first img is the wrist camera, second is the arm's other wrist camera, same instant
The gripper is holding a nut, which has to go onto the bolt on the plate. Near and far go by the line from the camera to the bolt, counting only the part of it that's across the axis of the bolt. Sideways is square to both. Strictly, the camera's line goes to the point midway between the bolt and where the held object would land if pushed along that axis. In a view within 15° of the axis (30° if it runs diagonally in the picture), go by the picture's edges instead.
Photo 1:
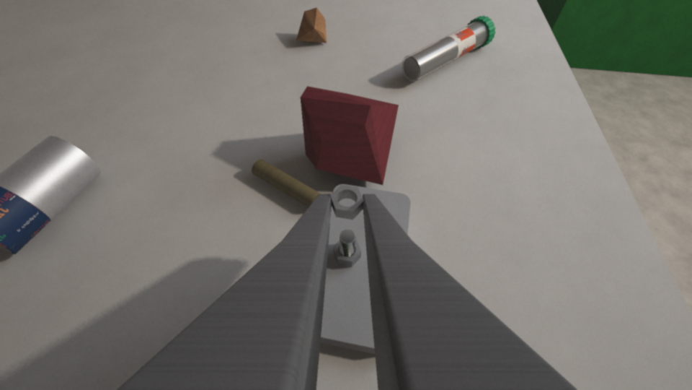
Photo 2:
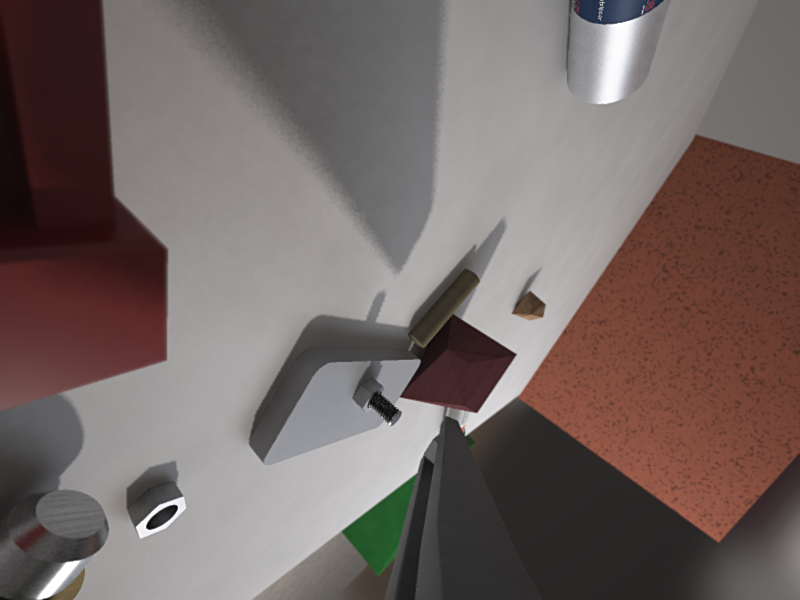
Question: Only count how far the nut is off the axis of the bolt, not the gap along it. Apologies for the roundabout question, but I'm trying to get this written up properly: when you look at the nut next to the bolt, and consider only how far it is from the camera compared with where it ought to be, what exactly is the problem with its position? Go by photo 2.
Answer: It's too far from the camera
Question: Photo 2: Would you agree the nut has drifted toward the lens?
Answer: No
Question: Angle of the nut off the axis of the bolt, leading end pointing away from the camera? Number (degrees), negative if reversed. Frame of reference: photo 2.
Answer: 2
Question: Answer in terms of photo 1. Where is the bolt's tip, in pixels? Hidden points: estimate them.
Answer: (347, 236)
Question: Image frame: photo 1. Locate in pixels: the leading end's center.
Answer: (347, 206)
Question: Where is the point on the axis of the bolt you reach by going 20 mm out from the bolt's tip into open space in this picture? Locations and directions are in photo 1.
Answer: (348, 212)
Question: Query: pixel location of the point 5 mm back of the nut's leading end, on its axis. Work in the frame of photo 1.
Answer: (347, 200)
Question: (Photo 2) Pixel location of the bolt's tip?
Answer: (396, 419)
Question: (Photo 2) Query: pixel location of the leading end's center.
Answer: (434, 443)
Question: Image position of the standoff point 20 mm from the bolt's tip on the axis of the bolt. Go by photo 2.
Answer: (432, 451)
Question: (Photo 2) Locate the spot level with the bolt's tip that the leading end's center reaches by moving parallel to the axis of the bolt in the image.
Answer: (402, 415)
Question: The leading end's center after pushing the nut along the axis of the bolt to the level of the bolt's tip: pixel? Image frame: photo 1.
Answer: (346, 227)
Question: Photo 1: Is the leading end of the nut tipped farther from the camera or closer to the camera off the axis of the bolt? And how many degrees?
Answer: farther, 2 deg
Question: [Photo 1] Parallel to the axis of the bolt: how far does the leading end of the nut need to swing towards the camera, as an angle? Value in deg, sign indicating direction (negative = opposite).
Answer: 2
